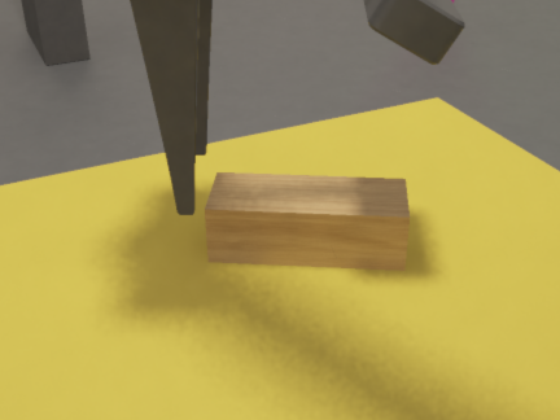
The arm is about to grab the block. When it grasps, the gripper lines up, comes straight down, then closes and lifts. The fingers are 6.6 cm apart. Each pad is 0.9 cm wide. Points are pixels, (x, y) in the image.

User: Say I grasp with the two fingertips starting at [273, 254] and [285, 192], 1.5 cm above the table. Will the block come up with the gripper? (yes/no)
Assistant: yes
